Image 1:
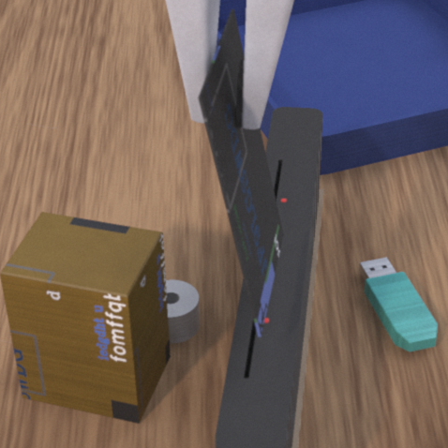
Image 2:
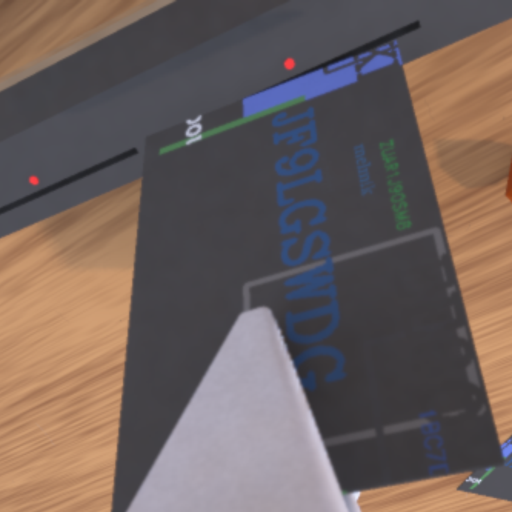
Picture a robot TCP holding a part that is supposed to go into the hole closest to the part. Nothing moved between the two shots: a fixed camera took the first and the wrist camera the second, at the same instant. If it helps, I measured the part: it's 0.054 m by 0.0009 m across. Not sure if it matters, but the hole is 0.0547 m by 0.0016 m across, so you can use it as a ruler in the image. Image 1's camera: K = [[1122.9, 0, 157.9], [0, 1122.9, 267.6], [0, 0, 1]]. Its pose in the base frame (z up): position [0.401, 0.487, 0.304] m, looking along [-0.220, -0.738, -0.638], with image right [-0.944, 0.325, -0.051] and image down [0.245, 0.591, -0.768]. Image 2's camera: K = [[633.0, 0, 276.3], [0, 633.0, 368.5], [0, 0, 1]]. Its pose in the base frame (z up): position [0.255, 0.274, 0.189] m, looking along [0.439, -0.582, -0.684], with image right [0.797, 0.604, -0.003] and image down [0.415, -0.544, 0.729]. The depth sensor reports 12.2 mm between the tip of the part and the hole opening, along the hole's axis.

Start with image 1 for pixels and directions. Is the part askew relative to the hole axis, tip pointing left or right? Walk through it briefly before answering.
Tip at [271, 283]
50 mm back along its center line: [241, 155]
If it were straight, that would be at [273, 157]
The difference has a component of 32.2 px left
At about 3.3 px/mm, that's 32.2 / 3.3 = 9.8 mm
Its tail end leans asin(9.8 / 50) = 11° that way, so its tip points right
So: Right

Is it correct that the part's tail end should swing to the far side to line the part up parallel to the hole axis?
No

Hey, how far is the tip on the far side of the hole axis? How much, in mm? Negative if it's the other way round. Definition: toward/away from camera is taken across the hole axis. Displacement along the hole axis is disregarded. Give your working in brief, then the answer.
Image 1: tip at [271, 283], hole at [255, 320]
Image 2: tip at [264, 92], hole at [296, 79]
Let g be the gap along the axis, d the offset away from image 1's camera, and s the offset to the right in image 1
s ≈ 5.3 mm
In image 1 it looks 12.1 mm out along the axis: 0.74 g + 0.67 d - 0.01 s = 12.1
In image 2 it looks -6.5 mm across the axis (right is positive): -0.9 d - 0.43 s = -6.5
Solving: g = 12.2 mm, d = 4.7 mm
So: 4.7

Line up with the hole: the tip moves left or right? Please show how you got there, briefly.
Tip at [271, 283], hole at [255, 320]
Gap along the axis ≈ 12.2 mm
Pushed straight in, it lands at [271, 310]
Its miss has a component of 15.7 px right
Scale that way ≈ 2.99 px/mm
Offset = 15.7 / 2.99 = 5.3 mm
So: Left

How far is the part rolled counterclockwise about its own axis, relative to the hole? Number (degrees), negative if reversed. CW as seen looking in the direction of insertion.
-2
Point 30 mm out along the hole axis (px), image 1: [255, 250]
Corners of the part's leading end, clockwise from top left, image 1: [280, 237], [283, 237], [261, 334], [259, 334]
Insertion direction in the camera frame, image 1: [0.05, 0.77, 0.64]
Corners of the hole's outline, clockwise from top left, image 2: [186, 123], [415, 21], [417, 29], [190, 130]
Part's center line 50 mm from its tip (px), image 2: [276, 286]
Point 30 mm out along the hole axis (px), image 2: [299, 146]
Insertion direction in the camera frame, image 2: [0.00, -0.73, 0.68]
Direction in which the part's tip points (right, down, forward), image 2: [-0.05, -0.85, 0.53]
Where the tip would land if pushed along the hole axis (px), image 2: [265, 68]
